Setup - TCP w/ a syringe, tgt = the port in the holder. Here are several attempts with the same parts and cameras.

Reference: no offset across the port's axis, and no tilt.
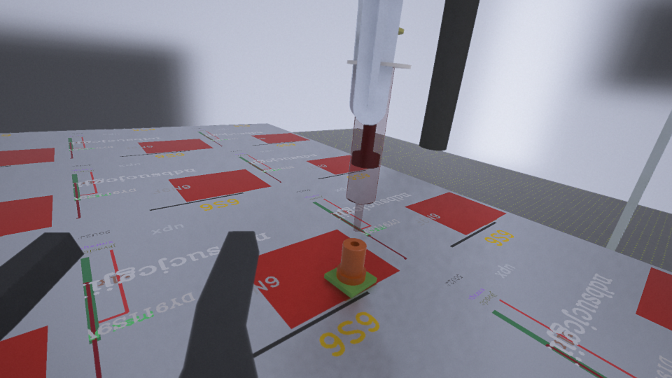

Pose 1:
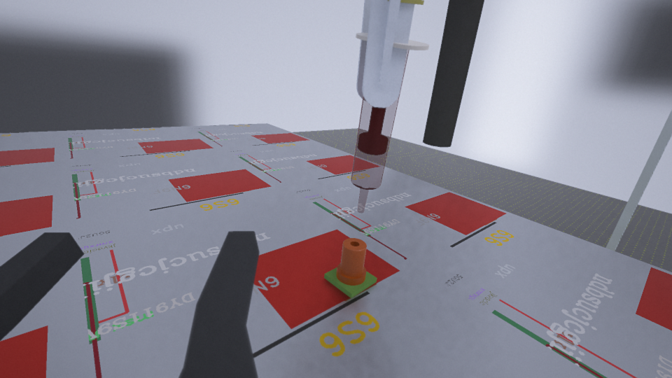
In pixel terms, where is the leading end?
(360, 210)
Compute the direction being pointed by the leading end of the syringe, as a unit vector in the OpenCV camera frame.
[-0.10, 0.83, 0.55]
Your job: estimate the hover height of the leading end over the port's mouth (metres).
0.0207 m

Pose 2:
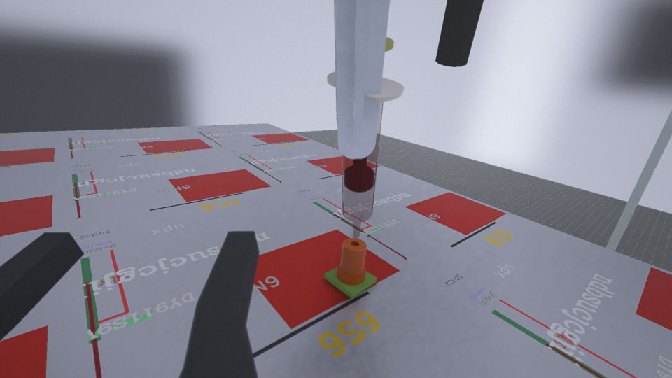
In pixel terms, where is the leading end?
(356, 235)
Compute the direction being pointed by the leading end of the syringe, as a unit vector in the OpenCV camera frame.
[0.01, 0.76, 0.65]
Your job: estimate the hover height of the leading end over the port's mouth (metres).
0.0063 m

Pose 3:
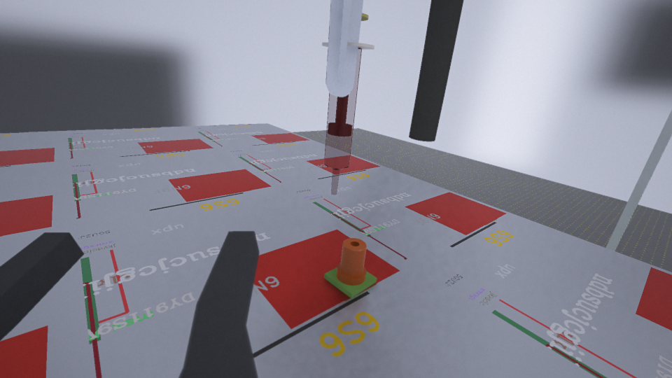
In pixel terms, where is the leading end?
(333, 193)
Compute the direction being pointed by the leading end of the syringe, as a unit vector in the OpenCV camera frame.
[-0.09, 0.93, 0.36]
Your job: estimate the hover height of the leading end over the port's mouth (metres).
0.0189 m

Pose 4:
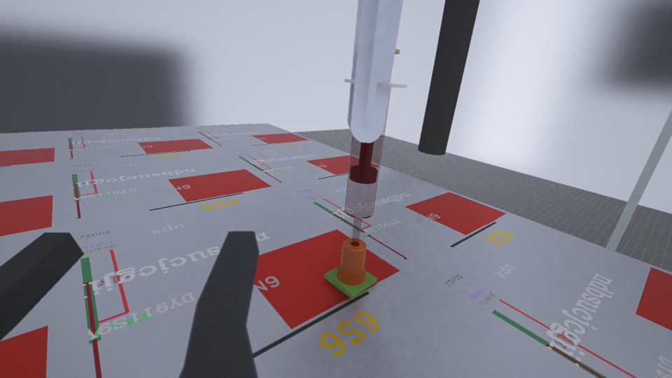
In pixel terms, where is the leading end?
(355, 242)
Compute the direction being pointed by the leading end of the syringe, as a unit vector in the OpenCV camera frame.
[-0.08, 0.93, 0.36]
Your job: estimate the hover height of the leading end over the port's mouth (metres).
0.0007 m

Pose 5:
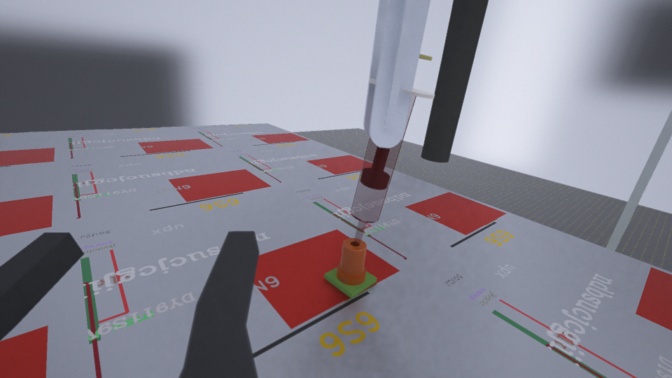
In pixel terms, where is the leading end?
(356, 244)
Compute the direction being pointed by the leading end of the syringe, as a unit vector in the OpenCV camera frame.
[-0.20, 0.88, 0.42]
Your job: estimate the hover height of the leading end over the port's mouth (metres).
0.0007 m

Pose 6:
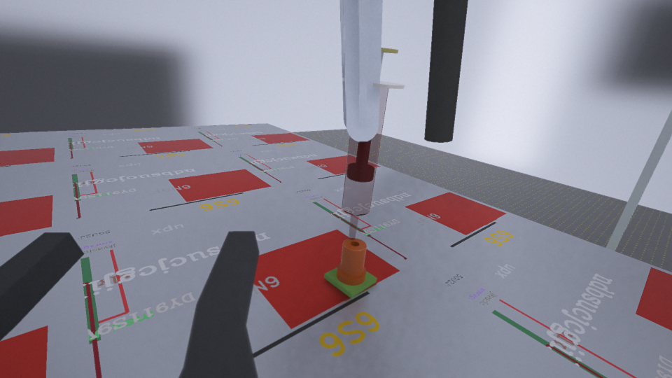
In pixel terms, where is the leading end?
(351, 238)
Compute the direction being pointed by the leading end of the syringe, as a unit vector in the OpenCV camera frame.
[-0.09, 0.91, 0.40]
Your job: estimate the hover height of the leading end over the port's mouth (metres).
0.0010 m

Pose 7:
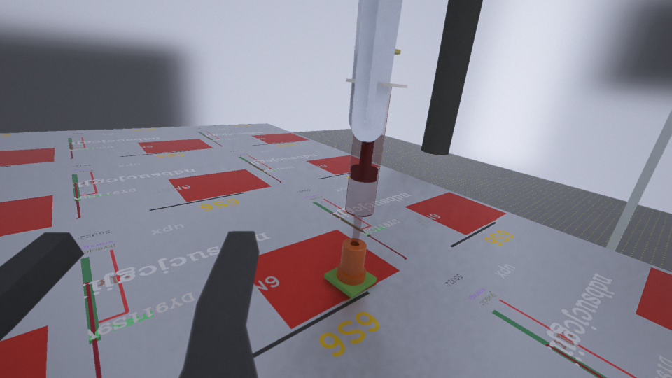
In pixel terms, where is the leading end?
(355, 241)
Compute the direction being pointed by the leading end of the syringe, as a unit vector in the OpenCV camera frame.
[-0.09, 0.93, 0.36]
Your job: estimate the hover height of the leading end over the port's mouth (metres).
0.0008 m
